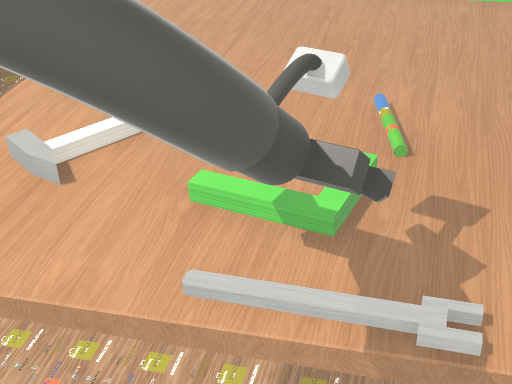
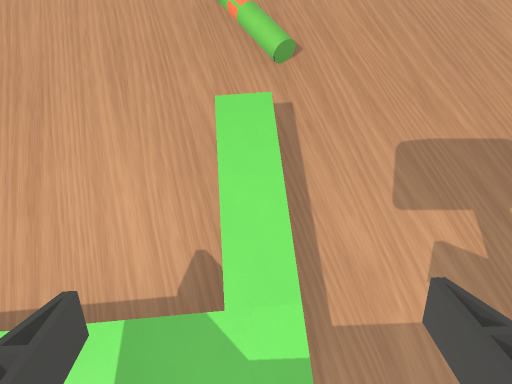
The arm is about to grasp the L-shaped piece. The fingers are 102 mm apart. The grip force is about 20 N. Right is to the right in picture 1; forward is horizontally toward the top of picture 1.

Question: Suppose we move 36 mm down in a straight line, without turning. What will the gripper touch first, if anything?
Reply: The L-shaped piece
